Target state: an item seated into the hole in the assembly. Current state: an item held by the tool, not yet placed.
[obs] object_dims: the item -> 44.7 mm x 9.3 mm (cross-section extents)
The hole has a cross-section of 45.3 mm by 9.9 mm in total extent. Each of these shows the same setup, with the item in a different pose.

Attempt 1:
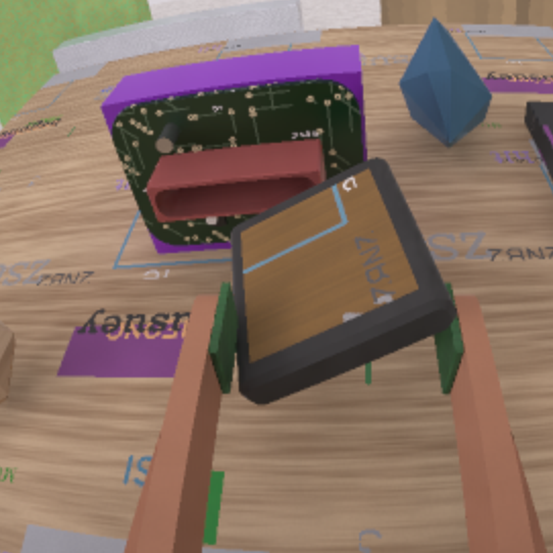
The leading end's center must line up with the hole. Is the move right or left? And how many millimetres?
19.9 mm left

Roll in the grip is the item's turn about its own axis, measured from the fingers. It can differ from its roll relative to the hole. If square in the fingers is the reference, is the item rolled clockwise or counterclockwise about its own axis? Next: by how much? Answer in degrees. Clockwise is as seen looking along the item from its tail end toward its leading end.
25° counterclockwise

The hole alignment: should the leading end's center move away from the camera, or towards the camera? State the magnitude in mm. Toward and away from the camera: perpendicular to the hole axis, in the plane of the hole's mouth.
6.7 mm away

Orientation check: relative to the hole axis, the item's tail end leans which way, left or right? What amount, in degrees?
10° right

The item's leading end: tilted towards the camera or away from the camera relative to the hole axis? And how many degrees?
4° away

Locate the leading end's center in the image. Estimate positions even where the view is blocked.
(309, 202)

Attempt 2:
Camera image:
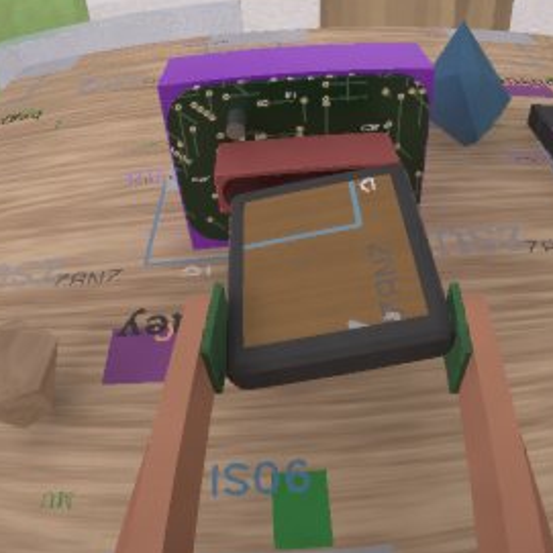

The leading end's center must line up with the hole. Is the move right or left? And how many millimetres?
2.4 mm left

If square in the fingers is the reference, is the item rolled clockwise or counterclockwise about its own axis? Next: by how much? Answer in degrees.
9° counterclockwise

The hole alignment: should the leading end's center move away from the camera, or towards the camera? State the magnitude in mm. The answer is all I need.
3.2 mm away

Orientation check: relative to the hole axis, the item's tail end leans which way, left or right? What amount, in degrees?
1° left

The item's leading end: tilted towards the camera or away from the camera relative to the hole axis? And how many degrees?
5° towards

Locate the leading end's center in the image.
(318, 188)

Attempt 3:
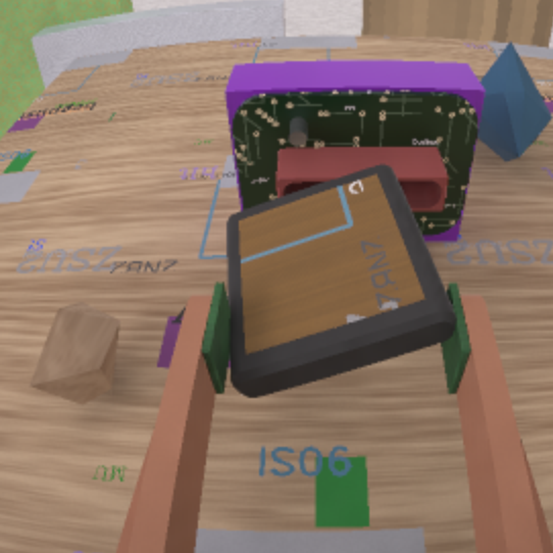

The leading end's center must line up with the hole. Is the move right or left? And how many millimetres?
14.2 mm right

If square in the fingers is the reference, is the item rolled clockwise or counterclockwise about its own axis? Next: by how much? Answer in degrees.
16° counterclockwise

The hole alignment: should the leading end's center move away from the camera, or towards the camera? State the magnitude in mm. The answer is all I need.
8.7 mm away

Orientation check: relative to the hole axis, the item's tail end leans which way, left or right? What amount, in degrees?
7° right

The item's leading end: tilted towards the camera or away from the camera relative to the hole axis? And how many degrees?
0°

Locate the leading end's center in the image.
(310, 199)

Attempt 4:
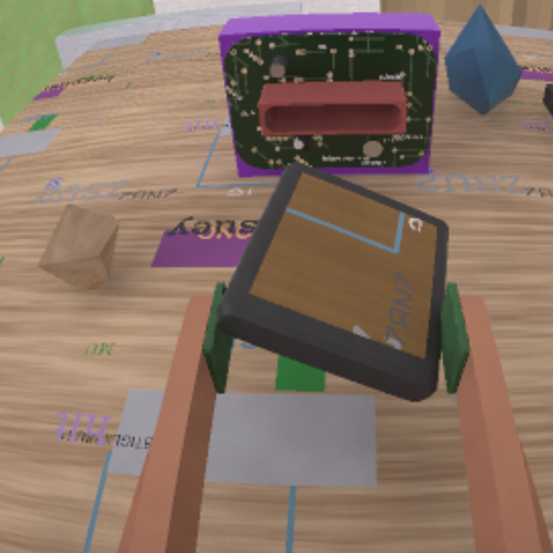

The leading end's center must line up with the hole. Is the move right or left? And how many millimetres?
9.0 mm left

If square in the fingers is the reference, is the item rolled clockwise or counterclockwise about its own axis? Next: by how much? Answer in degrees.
19° clockwise

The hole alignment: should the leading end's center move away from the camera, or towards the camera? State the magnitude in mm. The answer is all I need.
0.6 mm towards

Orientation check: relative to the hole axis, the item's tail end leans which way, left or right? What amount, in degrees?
11° left

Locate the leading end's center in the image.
(367, 201)

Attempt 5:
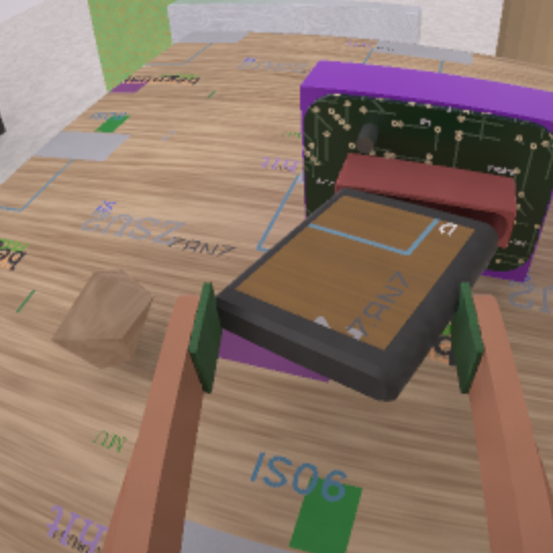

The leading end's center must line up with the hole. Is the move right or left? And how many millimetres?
1.9 mm right

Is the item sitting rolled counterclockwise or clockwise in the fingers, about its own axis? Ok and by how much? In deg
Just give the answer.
8° counterclockwise

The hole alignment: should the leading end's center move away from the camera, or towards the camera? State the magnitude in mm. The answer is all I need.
4.7 mm away

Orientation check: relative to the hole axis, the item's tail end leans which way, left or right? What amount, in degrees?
21° left

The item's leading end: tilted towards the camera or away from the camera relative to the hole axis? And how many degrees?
0°

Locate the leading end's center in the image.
(415, 217)

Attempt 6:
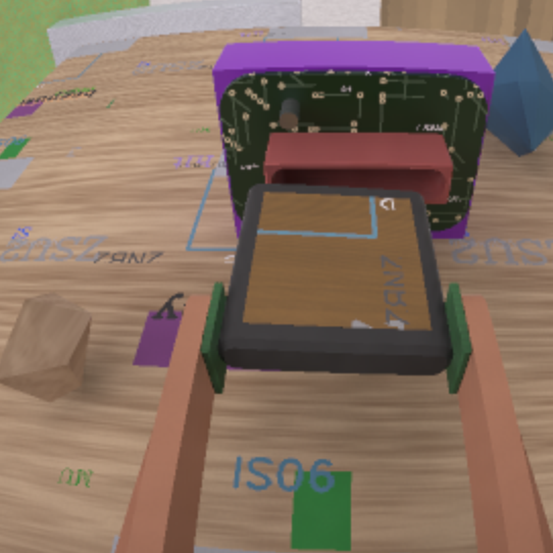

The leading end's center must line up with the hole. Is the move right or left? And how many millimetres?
5.8 mm right

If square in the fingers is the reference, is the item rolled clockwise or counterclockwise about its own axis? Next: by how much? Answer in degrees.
3° clockwise

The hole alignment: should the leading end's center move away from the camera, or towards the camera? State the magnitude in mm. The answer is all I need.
1.7 mm towards

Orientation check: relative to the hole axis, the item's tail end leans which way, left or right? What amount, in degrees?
0°

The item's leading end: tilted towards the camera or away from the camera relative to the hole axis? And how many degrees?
0°

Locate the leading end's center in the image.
(336, 198)
